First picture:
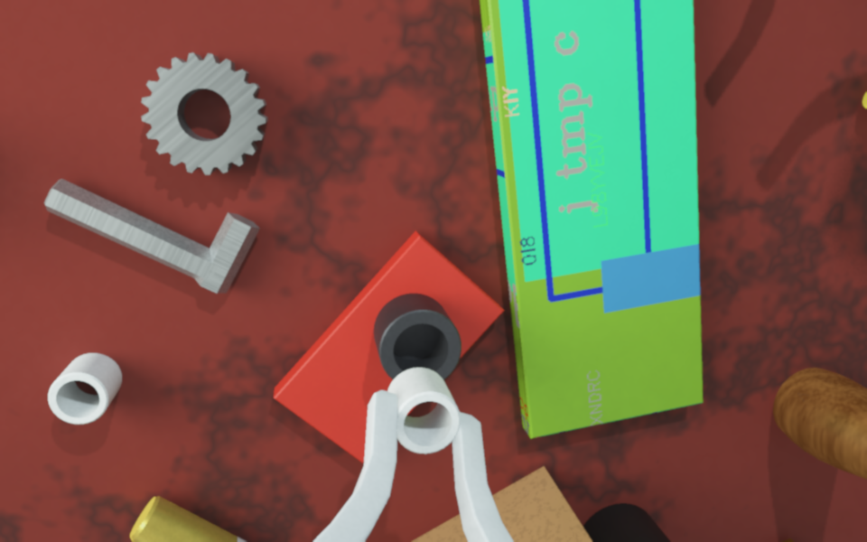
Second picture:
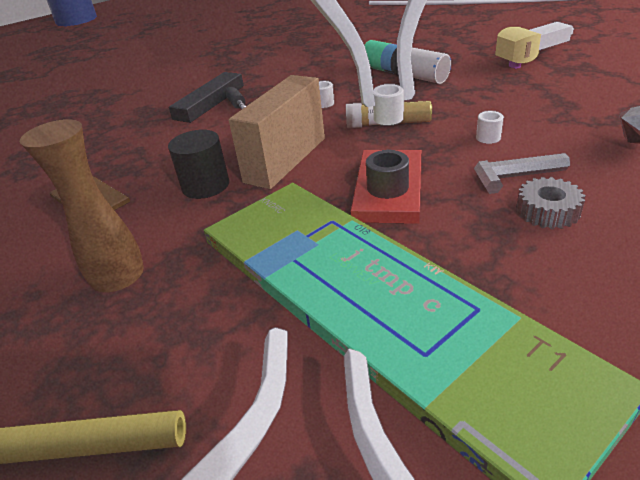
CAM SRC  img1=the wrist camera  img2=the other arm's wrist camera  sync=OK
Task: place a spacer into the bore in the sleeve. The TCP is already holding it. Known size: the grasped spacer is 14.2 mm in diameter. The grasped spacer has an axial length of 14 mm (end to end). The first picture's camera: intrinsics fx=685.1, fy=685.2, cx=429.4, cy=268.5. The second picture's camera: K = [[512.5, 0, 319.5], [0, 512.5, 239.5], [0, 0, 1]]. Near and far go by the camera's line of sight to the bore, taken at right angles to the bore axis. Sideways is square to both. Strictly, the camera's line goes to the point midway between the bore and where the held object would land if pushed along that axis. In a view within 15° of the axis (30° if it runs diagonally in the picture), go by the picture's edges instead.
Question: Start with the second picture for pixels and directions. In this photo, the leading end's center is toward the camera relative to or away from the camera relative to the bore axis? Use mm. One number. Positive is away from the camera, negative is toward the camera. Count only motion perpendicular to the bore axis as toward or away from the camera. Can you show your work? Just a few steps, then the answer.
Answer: The second picture: leading end at [388, 118], bore at [387, 159]
The first picture: leading end at [417, 396], bore at [421, 350]
Let g be the gap along the axis, d the offset away from the second picture's camera, and s the offset to the right in the second picture
s ≈ 0.9 mm
In the second picture it looks 19.9 mm out along the axis: 0.87 g + 0.5 d = 19.9
In the first picture it looks -5.2 mm across the axis (right is positive): -0.88 d - 0.48 s = -5.2
Solving: g = 19.8 mm, d = 5.4 mm
So: +5.4
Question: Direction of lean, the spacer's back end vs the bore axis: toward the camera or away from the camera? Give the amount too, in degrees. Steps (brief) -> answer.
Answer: Leading end at [388, 118]
10 mm back along its center line: [388, 98]
If it were straight, that would be at [387, 98]
The difference has a component of 0.1 px toward the camera
At about 0.88 px/mm, that's 0.1 / 0.88 = 0.1 mm
Its back end leans asin(0.1 / 10) = 1° that way, so its leading end points away from the camera
So: toward, 1 degree
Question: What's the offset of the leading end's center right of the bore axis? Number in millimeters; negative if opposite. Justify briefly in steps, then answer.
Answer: Leading end at [388, 118], bore at [387, 159]
Gap along the axis ≈ 19.8 mm
Pushed straight in, it lands at [388, 154]
Its miss has a component of 1.8 px right
Scale that way ≈ 2.01 px/mm
Offset = 1.8 / 2.01 = 0.9 mm
So: +0.9
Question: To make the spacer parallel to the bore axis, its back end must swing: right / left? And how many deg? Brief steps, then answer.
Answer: Leading end at [388, 118]
10 mm back along its center line: [388, 98]
If it were straight, that would be at [387, 98]
The difference has a component of 0.1 px right
At about 2.15 px/mm, that's 0.1 / 2.15 = 0.0 mm
Its back end leans asin(0.0 / 10) = 0° that way
So: 0 degrees
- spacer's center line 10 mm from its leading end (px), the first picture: [424, 415]
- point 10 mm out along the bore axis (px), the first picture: [427, 364]
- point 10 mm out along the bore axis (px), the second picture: [386, 141]
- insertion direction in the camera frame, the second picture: [0.10, 0.78, 0.62]
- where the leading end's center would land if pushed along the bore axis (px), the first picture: [405, 364]
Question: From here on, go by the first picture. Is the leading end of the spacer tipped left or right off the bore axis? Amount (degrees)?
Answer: 0 degrees
